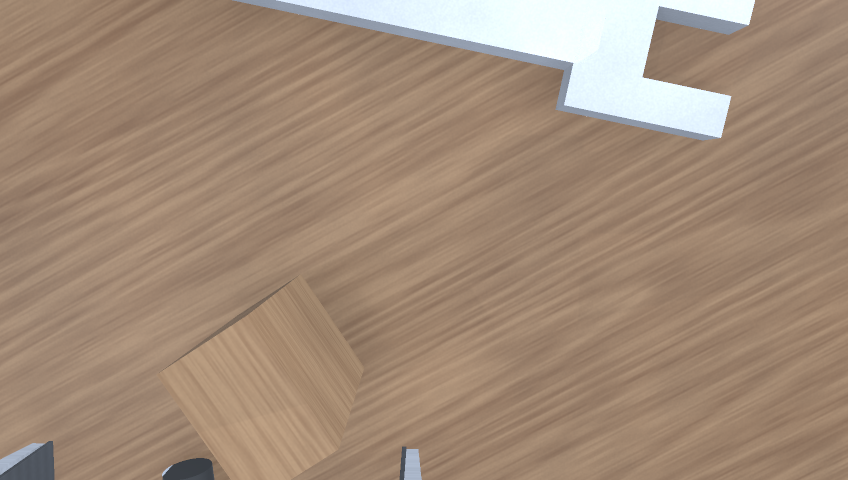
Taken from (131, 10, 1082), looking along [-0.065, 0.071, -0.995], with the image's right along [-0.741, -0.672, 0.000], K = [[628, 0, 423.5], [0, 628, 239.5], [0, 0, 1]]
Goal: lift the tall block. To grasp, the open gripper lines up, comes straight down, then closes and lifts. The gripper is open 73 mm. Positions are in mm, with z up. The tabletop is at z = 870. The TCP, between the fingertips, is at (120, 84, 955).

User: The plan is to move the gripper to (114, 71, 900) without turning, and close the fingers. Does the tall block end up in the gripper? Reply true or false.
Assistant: true
